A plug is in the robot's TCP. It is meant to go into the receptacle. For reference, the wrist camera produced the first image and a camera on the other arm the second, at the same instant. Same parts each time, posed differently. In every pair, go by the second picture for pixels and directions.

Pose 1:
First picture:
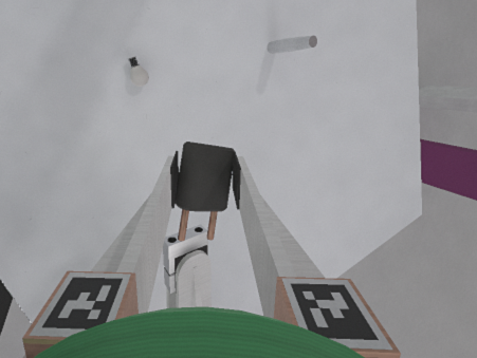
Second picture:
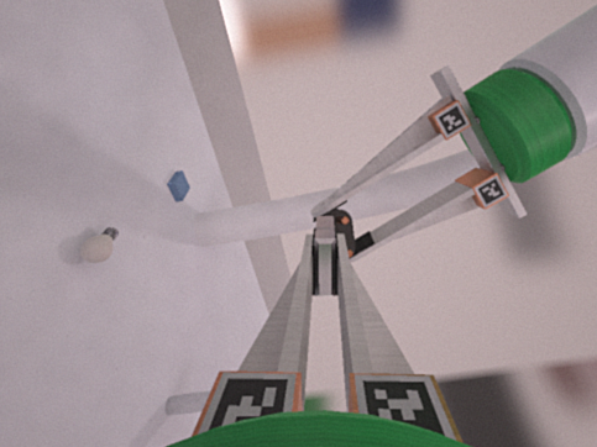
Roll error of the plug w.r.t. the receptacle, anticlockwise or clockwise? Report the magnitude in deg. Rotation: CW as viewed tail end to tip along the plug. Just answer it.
clockwise, 5.2 deg
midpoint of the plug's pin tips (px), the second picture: [347, 237]
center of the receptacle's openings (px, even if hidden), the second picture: [325, 240]
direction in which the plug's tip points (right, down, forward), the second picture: [0.13, -0.05, -0.99]
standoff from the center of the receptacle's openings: 4.7 mm

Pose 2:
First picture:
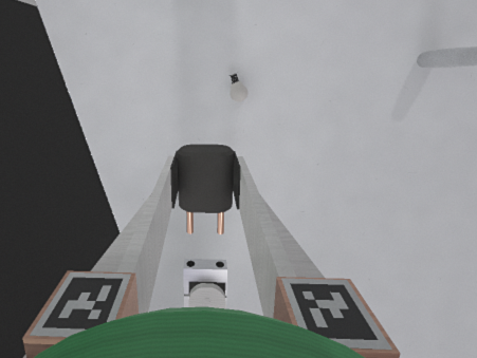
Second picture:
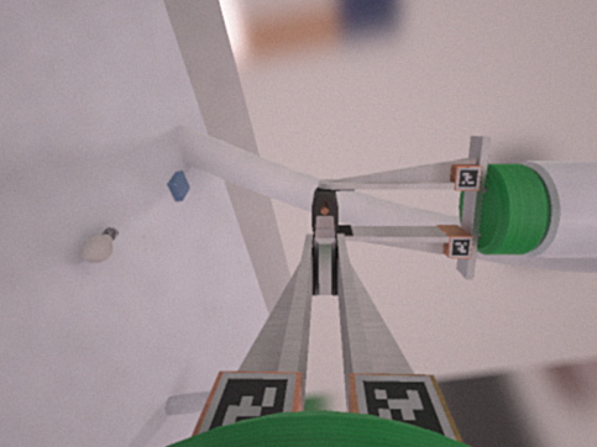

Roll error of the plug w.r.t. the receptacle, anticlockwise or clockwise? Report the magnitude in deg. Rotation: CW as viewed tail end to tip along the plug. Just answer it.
0.0 deg

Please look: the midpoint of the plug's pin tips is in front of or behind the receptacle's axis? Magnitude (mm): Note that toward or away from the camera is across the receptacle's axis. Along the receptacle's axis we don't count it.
0.0 mm
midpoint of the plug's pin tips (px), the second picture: [325, 226]
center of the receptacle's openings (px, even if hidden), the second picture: [325, 240]
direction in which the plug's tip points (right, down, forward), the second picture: [-0.03, 0.23, -0.97]
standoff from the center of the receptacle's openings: 23.3 mm

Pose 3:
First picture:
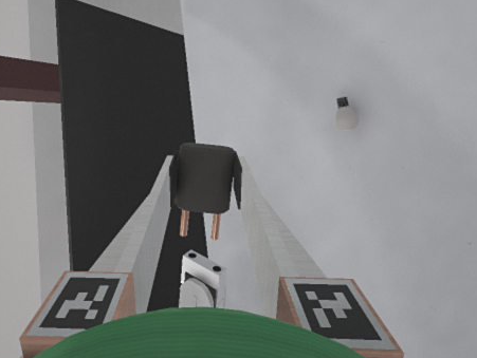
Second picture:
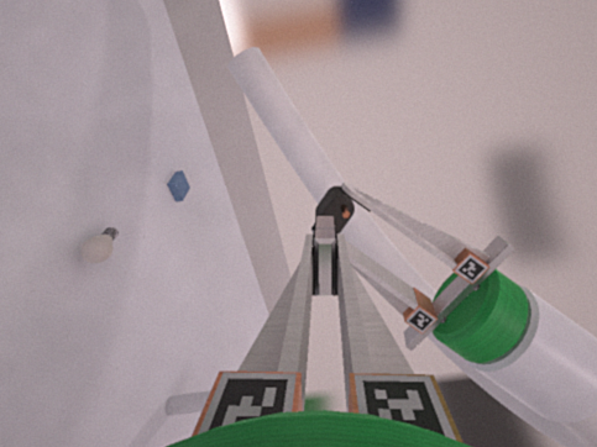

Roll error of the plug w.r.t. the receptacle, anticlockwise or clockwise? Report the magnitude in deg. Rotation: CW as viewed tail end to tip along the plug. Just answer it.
anticlockwise, 34.1 deg
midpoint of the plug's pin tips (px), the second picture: [337, 227]
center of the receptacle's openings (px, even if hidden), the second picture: [325, 240]
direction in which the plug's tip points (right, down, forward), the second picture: [0.01, 0.24, -0.97]
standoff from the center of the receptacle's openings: 20.2 mm

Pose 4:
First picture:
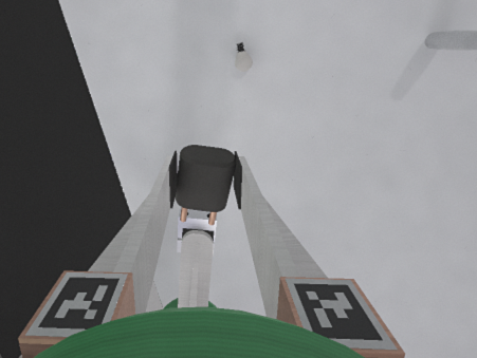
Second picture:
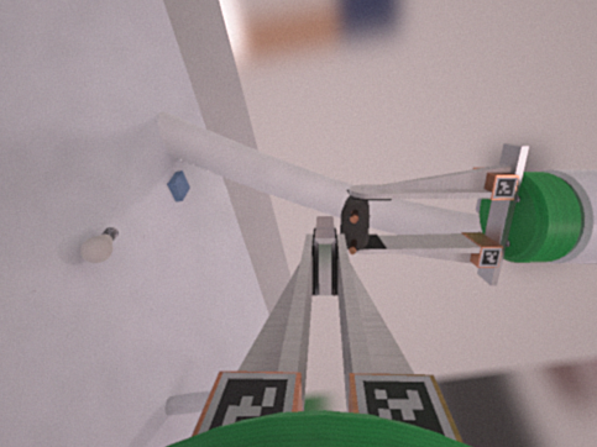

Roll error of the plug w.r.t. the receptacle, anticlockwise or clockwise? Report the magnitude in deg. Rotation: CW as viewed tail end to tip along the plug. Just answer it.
anticlockwise, 1.7 deg

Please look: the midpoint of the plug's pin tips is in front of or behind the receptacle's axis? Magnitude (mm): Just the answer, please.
behind, 2.4 mm
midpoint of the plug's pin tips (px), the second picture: [353, 235]
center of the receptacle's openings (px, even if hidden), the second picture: [325, 240]
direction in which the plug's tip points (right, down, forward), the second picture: [-0.16, 0.16, -0.97]
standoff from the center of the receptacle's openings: 7.7 mm

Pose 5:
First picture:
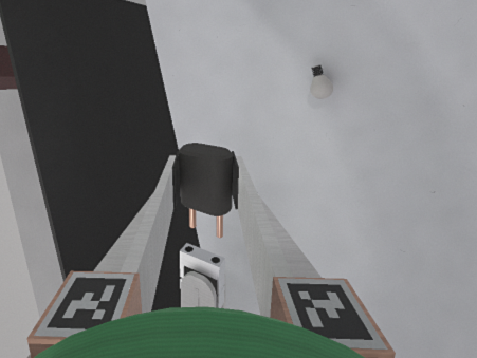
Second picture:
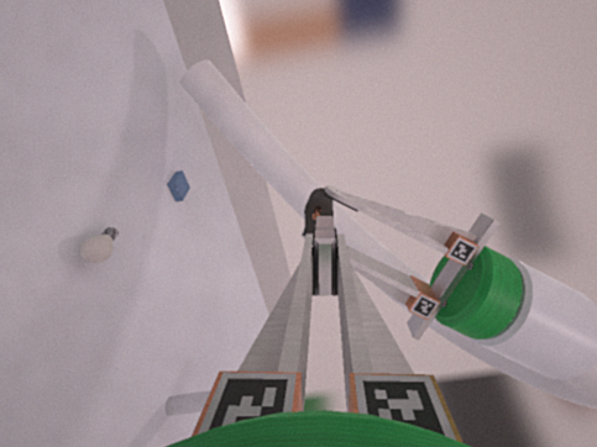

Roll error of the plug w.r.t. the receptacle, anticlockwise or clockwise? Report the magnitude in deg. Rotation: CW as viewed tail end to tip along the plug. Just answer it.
clockwise, 0.7 deg

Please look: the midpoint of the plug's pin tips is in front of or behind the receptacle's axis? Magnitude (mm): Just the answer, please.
behind, 0.4 mm
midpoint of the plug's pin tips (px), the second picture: [316, 231]
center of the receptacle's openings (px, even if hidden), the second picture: [325, 240]
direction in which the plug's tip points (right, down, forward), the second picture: [-0.07, 0.22, -0.97]
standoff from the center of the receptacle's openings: 13.6 mm
